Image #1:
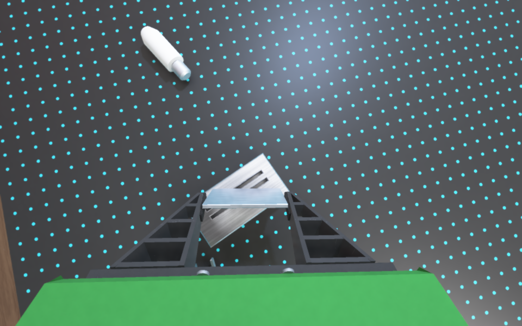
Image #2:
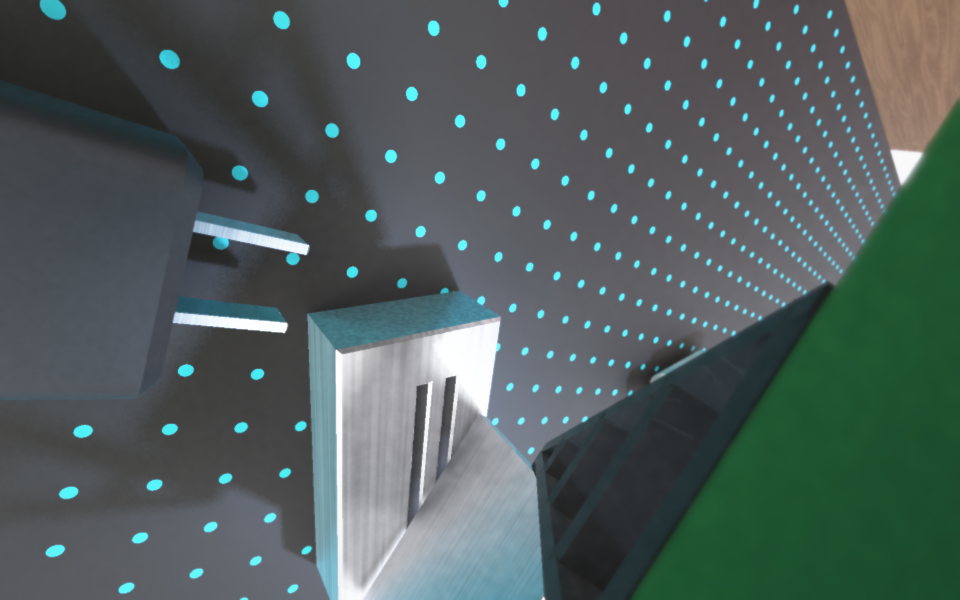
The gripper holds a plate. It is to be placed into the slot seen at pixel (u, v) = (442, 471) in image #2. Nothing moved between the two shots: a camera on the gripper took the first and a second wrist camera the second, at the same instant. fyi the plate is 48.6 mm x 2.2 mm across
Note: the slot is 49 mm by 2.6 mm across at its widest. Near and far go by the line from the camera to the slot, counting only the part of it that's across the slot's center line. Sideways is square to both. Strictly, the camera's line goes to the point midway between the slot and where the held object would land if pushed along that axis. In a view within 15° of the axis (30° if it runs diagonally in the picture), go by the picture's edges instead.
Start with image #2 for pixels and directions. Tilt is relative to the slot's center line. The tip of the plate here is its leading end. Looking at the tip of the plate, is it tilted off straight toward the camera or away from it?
Away

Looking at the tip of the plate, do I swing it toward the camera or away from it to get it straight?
Toward

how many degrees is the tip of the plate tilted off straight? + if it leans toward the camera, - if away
-14°

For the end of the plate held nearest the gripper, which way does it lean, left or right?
left

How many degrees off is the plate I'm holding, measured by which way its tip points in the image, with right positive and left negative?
6°

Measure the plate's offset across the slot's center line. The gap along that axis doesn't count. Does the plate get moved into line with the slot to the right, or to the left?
right

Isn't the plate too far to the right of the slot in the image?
No

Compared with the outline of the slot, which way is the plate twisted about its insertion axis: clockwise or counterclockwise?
It's twisted clockwise.

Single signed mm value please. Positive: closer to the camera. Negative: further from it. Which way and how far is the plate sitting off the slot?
-4.3

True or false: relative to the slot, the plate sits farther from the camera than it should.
True

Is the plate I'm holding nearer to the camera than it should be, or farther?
It's farther than it should be.
